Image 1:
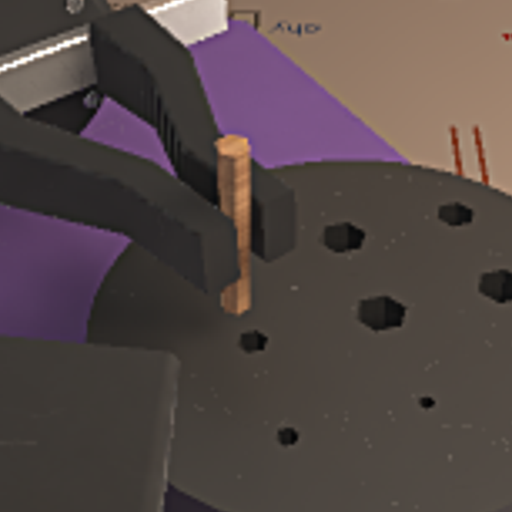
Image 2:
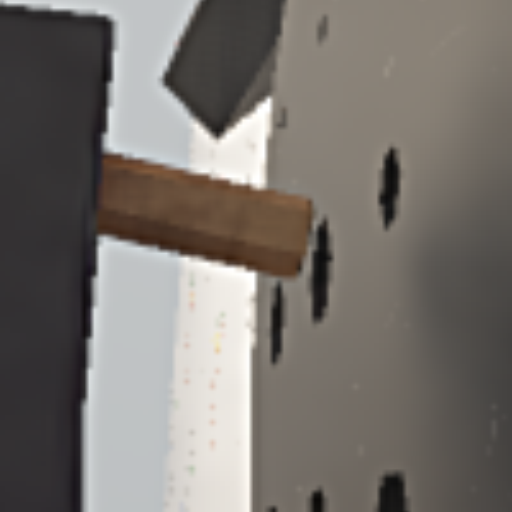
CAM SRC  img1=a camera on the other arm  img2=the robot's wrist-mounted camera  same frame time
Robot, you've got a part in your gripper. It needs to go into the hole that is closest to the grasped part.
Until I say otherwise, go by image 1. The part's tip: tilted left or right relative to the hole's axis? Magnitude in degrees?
left, 3°
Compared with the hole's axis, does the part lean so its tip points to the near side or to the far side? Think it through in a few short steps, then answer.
If it were straight, the part would be seen about 48° from end-on
It's seen about 39° from end-on
Its rear end leans 48 - 39 = 9° to the near side, so its tip points to the far side
=> far side
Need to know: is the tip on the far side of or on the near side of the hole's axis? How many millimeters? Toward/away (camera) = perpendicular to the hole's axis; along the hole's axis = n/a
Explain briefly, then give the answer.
Image 1: tip at (235, 303), hole at (252, 341)
Image 2: tip at (305, 239), hole at (389, 187)
Let g be the gap along the axis, d the offset away from image 1's camera, and s the offset to the right in image 1
s ≈ -3.2 mm
In image 1 it looks 9.3 mm out along the axis: 0.71 g + 0.7 d + 0.01 s = 9.3
In image 2 it looks 4.9 mm across the axis (down is positive): 0.99 d + 0.13 s = 4.9
Solving: g = 7.8 mm, d = 5.4 mm
=> far side, 5.4 mm
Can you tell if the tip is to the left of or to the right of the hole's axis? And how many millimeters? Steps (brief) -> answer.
Tip at (235, 303), hole at (252, 341)
Gap along the axis ≈ 7.8 mm
Pushed straight in, it lands at (237, 327)
Its miss has a component of 13.2 px left
Scale that way ≈ 4.12 px/mm
Offset = 13.2 / 4.12 = 3.2 mm
=> left, 3.2 mm
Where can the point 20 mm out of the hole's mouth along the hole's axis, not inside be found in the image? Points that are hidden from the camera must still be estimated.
(247, 279)
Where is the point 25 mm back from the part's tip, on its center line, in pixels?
(234, 233)
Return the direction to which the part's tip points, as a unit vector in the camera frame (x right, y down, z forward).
[-0.06, 0.64, 0.77]
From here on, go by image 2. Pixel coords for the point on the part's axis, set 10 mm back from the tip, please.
(189, 213)
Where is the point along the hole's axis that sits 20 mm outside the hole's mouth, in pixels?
(163, 170)
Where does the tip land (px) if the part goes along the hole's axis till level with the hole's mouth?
(396, 244)
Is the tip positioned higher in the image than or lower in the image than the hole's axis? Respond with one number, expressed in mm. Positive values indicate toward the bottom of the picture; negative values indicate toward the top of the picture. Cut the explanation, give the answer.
5.0
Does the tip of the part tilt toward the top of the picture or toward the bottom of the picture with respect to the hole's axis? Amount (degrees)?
down, 9°
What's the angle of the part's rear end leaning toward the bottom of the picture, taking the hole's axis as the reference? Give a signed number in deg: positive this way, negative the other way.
-9
